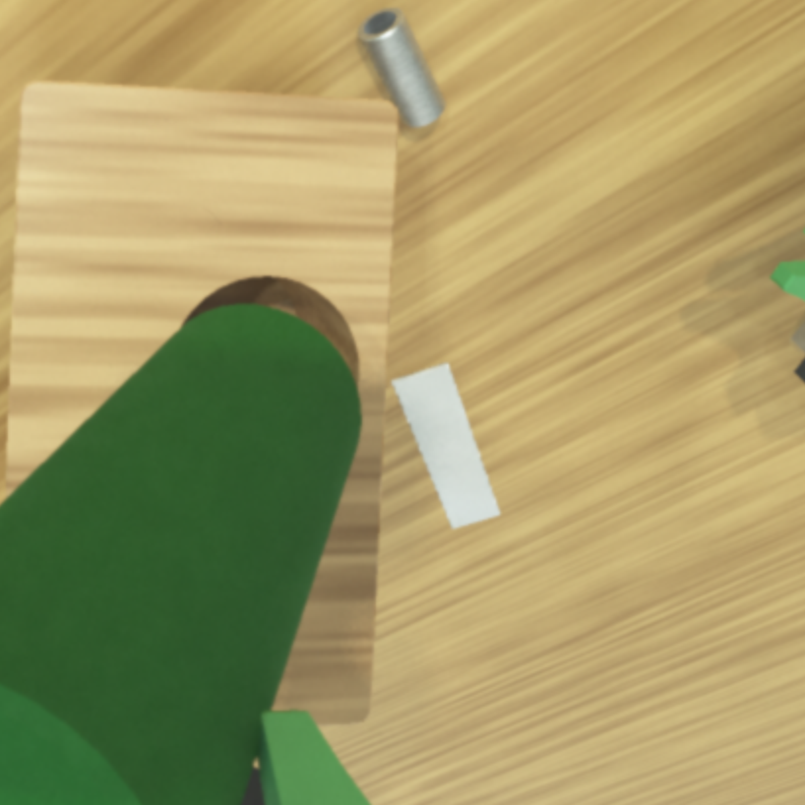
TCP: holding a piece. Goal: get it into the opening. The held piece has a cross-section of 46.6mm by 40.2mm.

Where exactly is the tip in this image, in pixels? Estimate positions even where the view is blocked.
(254, 406)
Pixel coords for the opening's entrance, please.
(264, 373)
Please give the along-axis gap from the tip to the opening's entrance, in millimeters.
25.9 mm
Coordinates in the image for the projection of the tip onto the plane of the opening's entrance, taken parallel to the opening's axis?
(229, 378)
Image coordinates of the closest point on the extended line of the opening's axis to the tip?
(294, 400)
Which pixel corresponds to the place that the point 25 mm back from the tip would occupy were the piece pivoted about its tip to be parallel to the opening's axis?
(286, 441)
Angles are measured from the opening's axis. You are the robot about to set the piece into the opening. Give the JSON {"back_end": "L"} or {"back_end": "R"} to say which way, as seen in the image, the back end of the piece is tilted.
{"back_end": "L"}
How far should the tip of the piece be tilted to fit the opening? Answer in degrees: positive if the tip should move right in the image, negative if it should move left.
-25.2°
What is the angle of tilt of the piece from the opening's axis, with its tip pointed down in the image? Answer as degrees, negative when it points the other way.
-9.1
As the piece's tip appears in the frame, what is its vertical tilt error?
Tip tilted up
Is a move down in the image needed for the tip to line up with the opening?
no
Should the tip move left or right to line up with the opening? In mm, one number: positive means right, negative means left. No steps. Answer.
7.7
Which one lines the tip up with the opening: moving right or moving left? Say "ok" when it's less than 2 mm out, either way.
right
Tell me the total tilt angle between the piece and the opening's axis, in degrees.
27.0 deg
